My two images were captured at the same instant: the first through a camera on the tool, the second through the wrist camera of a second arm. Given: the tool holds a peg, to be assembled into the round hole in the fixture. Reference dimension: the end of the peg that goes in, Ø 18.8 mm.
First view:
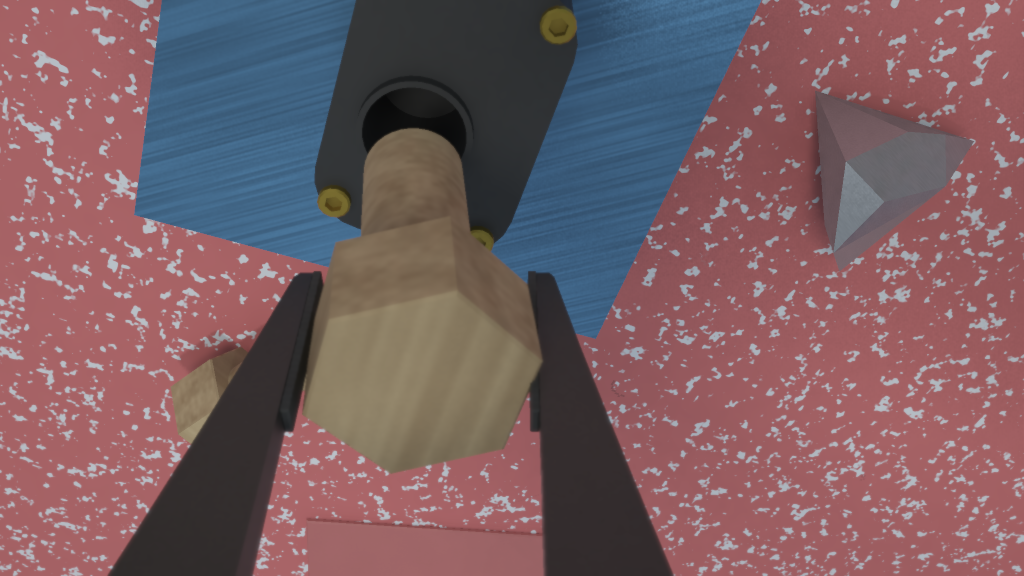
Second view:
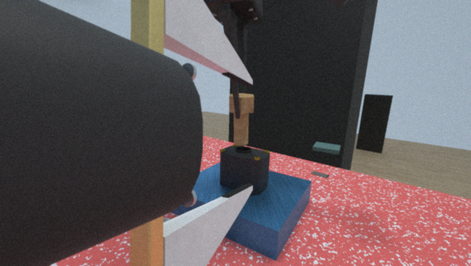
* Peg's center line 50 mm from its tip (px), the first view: [419, 324]

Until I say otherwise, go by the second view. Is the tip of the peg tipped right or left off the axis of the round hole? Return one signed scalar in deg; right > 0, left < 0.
1.2
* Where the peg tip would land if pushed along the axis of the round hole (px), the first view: [415, 153]

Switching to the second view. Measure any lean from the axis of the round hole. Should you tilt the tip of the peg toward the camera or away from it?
toward

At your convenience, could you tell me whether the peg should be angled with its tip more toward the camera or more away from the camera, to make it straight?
Toward
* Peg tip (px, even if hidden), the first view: [413, 168]
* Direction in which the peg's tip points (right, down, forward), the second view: [-0.01, 0.95, 0.33]
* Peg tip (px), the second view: [240, 144]
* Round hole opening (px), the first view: [414, 136]
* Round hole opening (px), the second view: [243, 148]
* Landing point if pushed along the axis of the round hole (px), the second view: [240, 148]

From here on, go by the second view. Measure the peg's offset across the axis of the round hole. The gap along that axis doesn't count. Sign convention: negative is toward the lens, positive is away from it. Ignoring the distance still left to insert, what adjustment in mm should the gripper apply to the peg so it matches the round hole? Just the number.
-1

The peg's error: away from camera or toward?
Away from the camera.
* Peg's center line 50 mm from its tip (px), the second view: [241, 107]
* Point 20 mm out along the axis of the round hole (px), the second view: [244, 134]
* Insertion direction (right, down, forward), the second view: [-0.03, 0.97, 0.23]

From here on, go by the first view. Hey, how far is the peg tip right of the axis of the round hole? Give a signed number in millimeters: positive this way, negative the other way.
1
